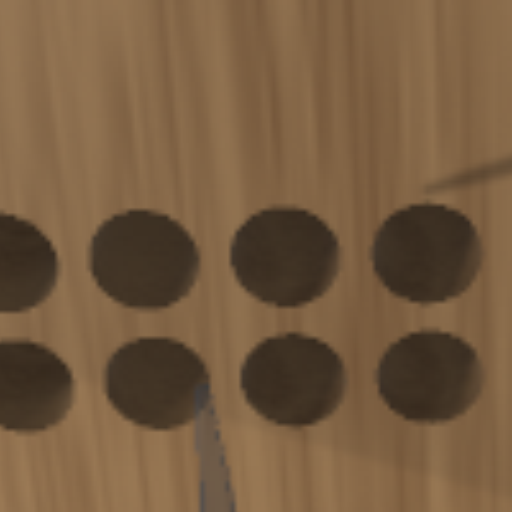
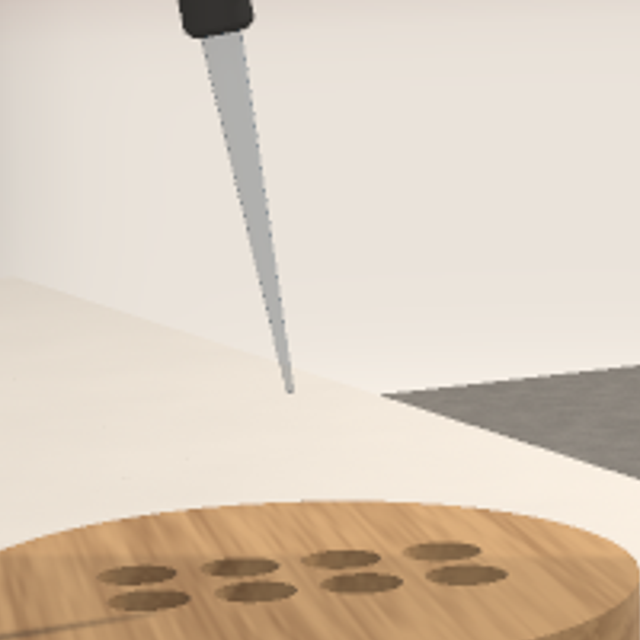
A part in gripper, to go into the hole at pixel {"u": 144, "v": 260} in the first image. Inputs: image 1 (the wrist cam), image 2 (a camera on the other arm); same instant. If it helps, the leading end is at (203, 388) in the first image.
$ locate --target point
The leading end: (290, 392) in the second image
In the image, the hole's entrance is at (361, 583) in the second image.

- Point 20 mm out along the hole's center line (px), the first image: (117, 356)
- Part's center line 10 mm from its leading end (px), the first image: (210, 445)
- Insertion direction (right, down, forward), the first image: [0.00, -0.51, 0.86]
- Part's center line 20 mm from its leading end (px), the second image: (261, 242)
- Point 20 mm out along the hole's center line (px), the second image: (356, 435)
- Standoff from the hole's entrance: 26 mm
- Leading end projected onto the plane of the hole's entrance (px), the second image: (298, 588)
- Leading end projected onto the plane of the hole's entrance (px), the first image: (228, 257)
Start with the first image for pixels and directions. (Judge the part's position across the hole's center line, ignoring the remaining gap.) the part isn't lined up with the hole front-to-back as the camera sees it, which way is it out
forward, toward the camera
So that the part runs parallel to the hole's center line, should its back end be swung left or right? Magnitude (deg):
8 degrees left
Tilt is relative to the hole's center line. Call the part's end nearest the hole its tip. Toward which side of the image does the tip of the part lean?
Left
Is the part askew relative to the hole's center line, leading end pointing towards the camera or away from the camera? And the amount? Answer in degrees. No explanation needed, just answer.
3 degrees away
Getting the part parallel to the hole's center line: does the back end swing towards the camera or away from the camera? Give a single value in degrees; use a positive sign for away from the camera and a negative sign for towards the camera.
3
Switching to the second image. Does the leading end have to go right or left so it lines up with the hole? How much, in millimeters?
8 mm right
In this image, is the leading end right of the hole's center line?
No
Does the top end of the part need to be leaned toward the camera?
No
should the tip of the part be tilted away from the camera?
no
